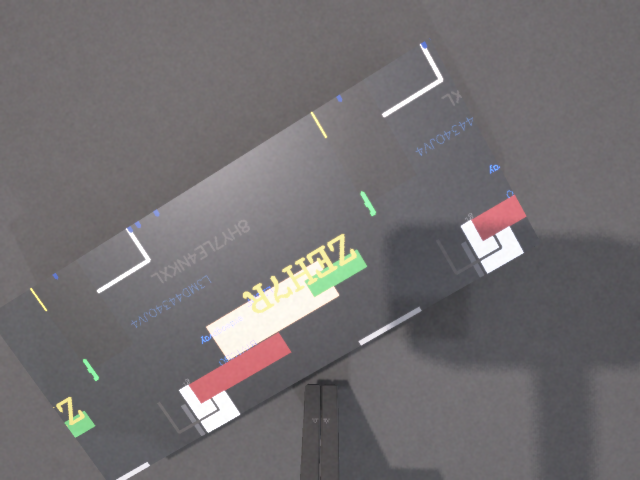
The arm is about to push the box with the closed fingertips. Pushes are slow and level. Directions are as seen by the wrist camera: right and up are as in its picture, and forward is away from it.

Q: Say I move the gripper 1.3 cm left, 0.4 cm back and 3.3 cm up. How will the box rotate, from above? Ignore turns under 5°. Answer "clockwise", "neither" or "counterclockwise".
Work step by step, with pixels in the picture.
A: The push goes from (321, 398) to (277, 290).
In the picture, it goes mostly up.
The center of mass is at (264, 271). Projected to the push's height, it's at (267, 266).
The push's line passes through the center of mass.
Pushing up, through the center of mass, slides it with almost no turn.
Answer: neither
